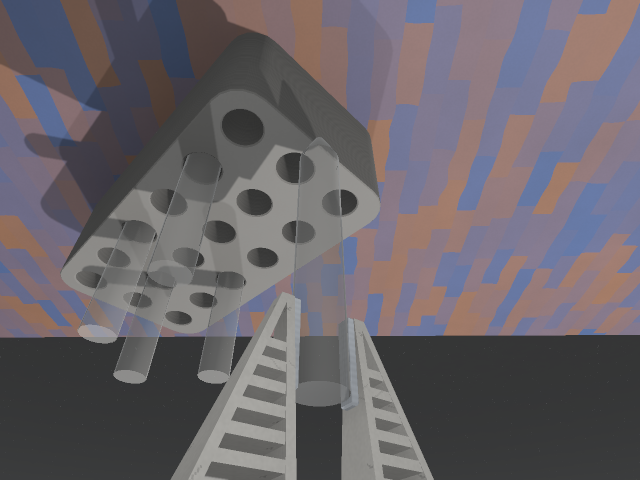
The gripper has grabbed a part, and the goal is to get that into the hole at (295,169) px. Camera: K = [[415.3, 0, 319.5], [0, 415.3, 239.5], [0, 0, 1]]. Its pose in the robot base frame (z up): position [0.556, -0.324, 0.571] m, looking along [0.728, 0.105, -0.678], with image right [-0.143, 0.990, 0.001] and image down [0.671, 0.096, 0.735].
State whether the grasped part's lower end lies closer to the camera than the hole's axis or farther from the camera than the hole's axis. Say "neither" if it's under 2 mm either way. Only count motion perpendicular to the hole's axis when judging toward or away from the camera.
Closer
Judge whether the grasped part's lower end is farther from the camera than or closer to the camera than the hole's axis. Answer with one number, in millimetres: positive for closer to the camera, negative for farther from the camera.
13
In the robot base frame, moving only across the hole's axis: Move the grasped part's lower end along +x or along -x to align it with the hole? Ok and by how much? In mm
13 mm +x
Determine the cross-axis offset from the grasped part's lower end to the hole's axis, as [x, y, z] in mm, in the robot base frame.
[13.4, -7.1, 0.0]
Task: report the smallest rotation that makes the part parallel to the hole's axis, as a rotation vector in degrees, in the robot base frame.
[0, 0, 0]
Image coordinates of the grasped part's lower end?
(319, 141)
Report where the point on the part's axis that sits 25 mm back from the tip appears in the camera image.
(319, 187)
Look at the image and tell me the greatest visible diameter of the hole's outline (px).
38
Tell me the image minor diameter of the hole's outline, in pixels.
30
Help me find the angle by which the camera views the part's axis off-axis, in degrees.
34
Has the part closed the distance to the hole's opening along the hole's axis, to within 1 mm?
Yes
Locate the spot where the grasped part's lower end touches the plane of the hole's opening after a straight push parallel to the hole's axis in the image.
(319, 140)
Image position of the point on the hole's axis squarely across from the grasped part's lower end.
(295, 169)
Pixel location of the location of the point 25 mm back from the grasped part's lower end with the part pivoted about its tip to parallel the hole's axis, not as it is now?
(319, 187)
